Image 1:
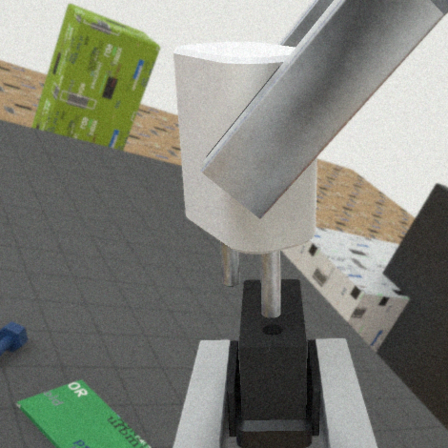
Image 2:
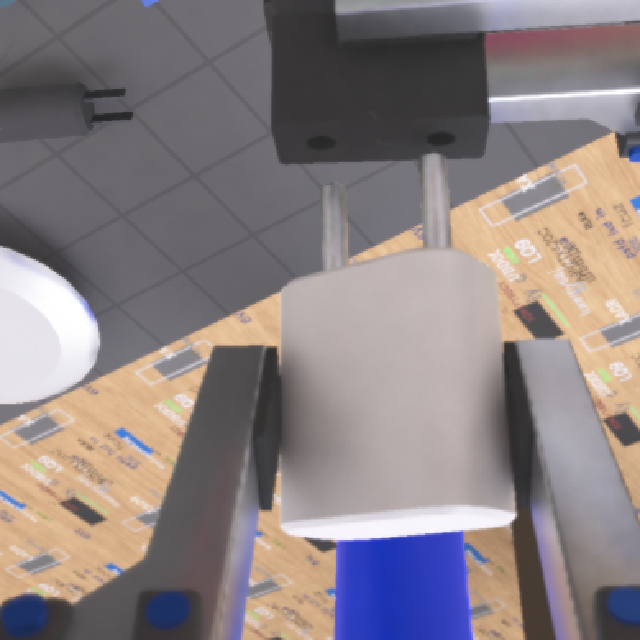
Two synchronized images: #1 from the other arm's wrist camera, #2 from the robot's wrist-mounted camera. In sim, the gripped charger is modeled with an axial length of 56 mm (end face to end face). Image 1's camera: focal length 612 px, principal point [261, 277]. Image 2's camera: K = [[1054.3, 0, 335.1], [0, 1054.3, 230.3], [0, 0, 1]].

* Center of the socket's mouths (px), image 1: [272, 309]
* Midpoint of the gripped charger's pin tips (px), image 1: [250, 298]
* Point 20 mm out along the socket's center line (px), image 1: [271, 231]
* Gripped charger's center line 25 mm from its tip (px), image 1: [247, 198]
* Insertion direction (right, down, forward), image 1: [0.02, 0.90, 0.43]
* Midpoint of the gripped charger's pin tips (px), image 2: [381, 172]
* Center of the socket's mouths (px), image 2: [380, 141]
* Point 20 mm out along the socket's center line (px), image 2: [384, 258]
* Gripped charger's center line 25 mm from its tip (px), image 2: [387, 319]
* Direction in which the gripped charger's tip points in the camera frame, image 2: [-0.02, -0.93, 0.38]
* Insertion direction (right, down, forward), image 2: [-0.01, -0.93, 0.37]
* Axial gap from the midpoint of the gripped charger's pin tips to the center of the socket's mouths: 3.1 mm
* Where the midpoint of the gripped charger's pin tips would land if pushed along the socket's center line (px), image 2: [381, 155]
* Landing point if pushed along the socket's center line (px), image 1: [250, 310]
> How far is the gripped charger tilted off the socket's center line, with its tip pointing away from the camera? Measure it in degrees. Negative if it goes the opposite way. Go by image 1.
1
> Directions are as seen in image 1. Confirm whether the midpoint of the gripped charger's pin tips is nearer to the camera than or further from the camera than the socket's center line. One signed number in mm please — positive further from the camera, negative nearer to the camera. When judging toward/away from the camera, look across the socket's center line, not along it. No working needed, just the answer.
0.1
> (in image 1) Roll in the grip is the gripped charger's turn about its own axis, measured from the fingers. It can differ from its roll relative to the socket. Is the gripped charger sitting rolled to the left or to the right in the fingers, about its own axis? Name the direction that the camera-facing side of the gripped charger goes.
Right
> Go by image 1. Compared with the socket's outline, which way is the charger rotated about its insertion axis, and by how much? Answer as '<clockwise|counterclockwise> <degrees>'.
counterclockwise 32
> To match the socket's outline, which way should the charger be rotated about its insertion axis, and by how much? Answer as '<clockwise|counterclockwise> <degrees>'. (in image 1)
clockwise 32
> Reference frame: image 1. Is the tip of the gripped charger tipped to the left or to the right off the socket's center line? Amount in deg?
0°
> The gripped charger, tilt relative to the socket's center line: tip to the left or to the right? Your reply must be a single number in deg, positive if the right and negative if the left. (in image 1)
0
